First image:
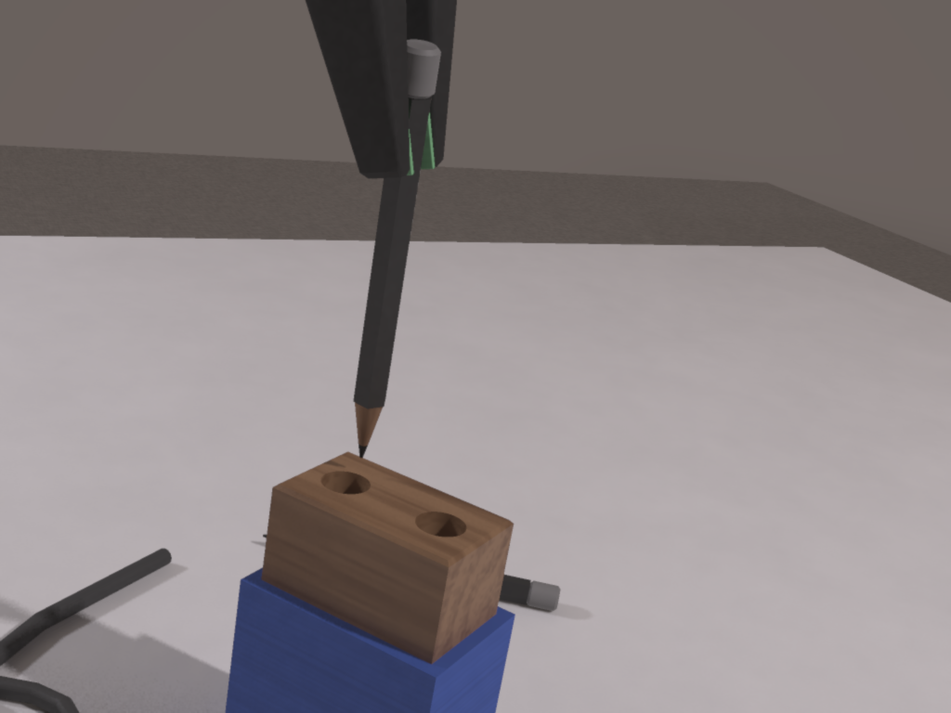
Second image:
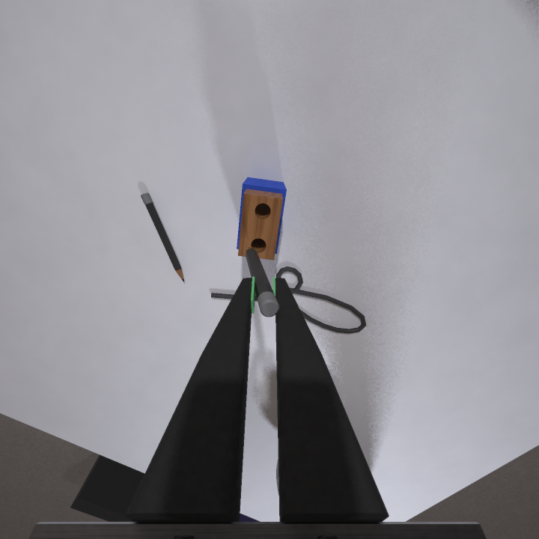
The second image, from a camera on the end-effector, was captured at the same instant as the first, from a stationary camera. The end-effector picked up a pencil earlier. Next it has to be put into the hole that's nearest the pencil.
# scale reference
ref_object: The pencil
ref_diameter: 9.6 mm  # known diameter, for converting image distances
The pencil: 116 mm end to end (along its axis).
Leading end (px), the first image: (361, 457)
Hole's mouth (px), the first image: (345, 482)
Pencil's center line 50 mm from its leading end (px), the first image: (384, 296)
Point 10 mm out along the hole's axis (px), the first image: (350, 449)
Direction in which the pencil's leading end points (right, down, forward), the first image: [-0.16, 0.85, 0.49]
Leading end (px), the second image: (249, 247)
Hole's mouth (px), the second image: (258, 245)
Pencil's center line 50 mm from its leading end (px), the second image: (255, 266)
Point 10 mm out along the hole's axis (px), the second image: (258, 249)
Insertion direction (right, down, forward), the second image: [0.00, -0.40, 0.92]
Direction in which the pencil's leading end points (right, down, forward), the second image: [-0.16, -0.33, 0.93]
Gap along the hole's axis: 4.6 mm
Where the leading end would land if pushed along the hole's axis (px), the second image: (249, 246)
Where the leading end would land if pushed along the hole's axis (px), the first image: (359, 472)
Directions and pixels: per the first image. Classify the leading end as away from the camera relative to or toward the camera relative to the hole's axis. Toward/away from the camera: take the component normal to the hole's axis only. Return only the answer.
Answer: Away
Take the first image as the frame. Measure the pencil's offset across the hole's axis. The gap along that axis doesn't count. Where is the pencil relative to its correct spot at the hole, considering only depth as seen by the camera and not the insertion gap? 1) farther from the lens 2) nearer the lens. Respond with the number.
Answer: 1
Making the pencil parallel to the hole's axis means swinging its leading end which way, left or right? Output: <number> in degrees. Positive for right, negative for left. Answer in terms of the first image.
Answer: 0
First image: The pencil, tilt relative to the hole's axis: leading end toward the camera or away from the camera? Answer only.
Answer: Away
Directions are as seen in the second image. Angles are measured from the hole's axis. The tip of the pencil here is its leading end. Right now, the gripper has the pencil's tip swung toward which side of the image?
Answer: Left
